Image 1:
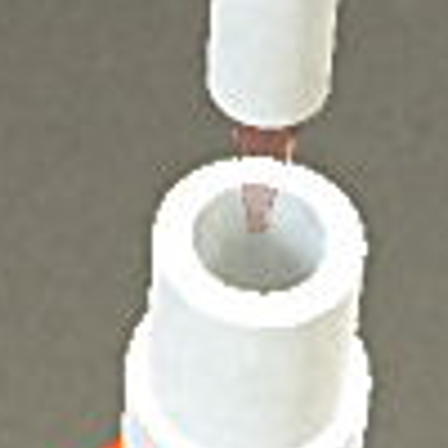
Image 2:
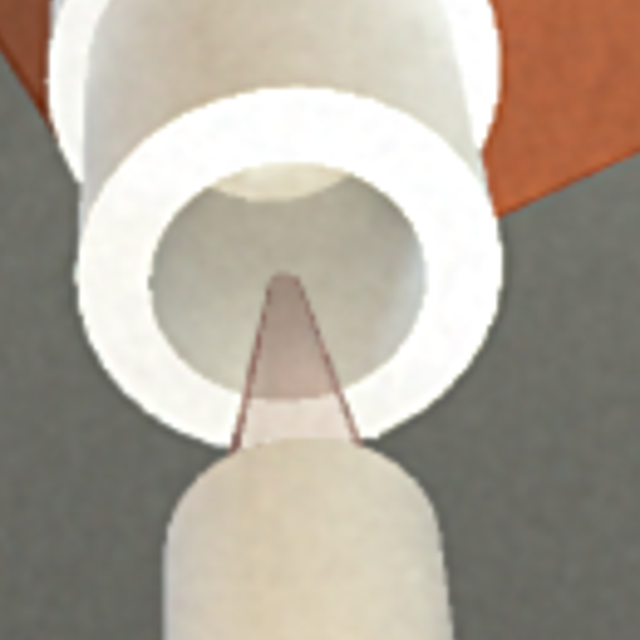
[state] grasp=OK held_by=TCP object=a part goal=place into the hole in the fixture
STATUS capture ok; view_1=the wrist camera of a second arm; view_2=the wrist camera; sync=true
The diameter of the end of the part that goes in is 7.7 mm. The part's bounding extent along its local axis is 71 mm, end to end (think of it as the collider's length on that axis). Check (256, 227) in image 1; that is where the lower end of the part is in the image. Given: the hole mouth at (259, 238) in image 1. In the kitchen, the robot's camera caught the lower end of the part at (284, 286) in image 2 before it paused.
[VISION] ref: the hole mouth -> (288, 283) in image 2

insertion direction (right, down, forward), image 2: [0.03, -0.57, 0.82]
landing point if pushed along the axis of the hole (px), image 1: (256, 234)
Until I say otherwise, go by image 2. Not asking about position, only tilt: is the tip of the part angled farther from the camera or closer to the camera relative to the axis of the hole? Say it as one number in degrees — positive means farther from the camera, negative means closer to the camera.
0
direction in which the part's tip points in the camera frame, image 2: [0.03, -0.57, 0.82]
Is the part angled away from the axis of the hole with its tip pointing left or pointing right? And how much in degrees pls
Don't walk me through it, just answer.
0 deg
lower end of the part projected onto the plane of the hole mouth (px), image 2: (283, 275)
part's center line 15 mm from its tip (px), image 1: (264, 125)
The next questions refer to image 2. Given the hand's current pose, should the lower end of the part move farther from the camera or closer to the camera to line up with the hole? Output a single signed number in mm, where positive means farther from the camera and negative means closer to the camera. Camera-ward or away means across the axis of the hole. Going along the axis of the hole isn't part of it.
+0.5
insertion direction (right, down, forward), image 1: [-0.02, 0.78, 0.63]
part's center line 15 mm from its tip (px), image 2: (296, 463)
